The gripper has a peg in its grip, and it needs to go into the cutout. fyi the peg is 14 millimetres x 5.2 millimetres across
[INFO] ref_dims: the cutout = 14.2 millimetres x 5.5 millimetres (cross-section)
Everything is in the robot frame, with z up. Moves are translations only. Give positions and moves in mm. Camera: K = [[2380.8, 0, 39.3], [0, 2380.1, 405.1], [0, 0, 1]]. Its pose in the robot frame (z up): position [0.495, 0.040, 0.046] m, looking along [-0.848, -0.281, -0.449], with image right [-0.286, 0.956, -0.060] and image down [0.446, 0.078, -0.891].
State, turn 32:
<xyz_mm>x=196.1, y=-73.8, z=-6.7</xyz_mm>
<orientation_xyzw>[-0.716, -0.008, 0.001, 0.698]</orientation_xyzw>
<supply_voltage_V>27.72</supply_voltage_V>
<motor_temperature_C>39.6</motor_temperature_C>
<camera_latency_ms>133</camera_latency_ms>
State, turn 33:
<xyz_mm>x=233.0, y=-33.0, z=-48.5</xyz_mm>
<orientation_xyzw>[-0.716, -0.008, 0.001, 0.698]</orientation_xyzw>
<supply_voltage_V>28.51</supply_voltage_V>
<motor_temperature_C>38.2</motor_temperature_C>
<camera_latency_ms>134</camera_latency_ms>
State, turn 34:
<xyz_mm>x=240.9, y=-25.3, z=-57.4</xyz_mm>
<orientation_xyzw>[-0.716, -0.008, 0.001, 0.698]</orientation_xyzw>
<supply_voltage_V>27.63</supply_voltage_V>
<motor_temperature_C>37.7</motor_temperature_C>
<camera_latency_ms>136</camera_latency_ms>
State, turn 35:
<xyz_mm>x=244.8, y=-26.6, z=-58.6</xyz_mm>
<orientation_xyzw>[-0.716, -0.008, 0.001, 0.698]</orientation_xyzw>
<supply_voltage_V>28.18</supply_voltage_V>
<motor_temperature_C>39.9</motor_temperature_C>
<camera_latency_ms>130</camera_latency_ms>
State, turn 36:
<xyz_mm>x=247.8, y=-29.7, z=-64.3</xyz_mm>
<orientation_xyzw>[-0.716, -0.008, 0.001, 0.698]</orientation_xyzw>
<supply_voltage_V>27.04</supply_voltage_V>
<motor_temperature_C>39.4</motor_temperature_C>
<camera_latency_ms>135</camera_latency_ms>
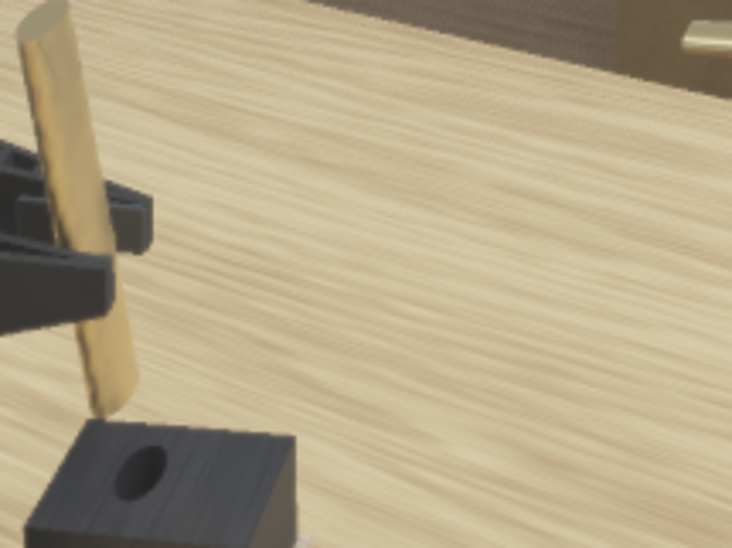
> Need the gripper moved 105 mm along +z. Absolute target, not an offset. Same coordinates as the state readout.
x=247.8, y=-29.7, z=40.7
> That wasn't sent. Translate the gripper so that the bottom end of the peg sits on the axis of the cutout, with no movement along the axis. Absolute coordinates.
x=255.6, y=-24.7, z=-64.3
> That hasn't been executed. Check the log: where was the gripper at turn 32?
x=196.1, y=-73.8, z=-6.7
